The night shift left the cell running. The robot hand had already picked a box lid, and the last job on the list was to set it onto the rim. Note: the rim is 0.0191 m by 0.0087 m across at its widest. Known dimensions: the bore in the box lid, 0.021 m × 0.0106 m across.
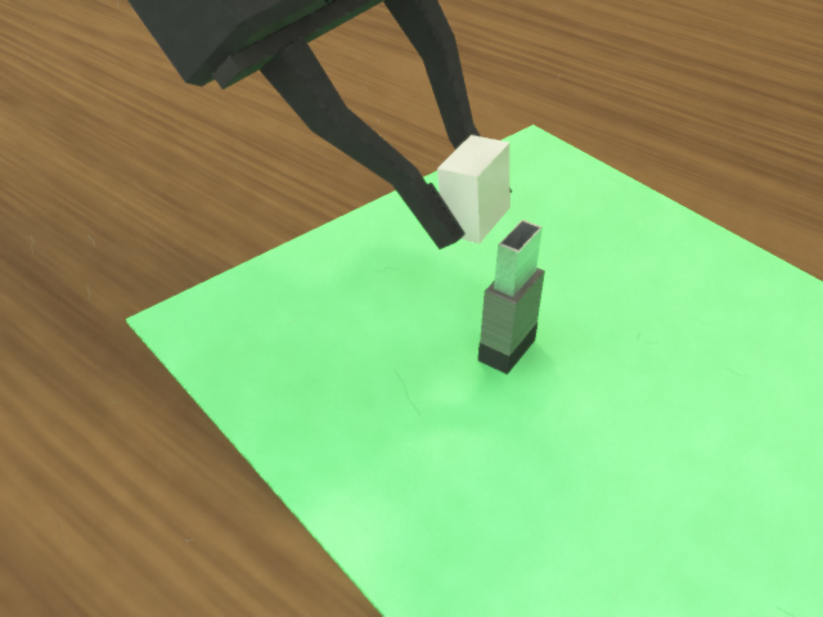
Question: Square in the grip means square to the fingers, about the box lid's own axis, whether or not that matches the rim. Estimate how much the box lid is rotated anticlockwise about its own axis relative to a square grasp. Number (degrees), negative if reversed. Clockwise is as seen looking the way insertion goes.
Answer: 6

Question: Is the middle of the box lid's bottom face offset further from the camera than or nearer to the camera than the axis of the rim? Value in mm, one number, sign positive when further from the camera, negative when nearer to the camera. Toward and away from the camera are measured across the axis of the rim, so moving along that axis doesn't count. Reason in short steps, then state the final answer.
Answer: Lower end at (476, 221), rim at (520, 235)
Gap along the axis ≈ 4.6 mm
Pushed straight on, it lands at (476, 231)
Its miss has a component of 0.3 px further from the camera
Scale that way ≈ 1.6 px/mm
Offset = 0.3 / 1.6 = 0.2 mm
=> 0.2

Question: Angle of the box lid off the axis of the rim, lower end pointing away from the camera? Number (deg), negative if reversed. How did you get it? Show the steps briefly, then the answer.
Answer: If it were straight, the box lid would be seen about 54° from end-on
It's seen about 57° from end-on
Its top leans 57 - 54 = 3° further from the camera, so its lower end points nearer to the camera
=> -3

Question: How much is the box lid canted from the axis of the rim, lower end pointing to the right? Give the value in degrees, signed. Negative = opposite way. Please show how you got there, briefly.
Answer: Lower end at (476, 221)
20 mm back along its center line: (474, 175)
If it were straight, that would be at (480, 176)
The difference has a component of 5.4 px to the left
At about 2.78 px/mm, that's 5.4 / 2.78 = 1.9 mm
Its top leans asin(1.9 / 20) = 5° that way, so its lower end points to the right
=> 5

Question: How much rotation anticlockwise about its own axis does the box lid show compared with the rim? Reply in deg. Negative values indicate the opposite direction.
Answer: 4

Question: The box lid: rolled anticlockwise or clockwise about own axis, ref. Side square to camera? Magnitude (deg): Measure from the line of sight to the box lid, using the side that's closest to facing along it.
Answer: 28° clockwise
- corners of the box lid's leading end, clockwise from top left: (473, 200), (510, 208), (479, 244), (442, 235)
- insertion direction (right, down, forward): [0.00, 0.73, 0.68]
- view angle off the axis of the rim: 53°
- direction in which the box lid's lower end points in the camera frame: [0.09, 0.77, 0.63]
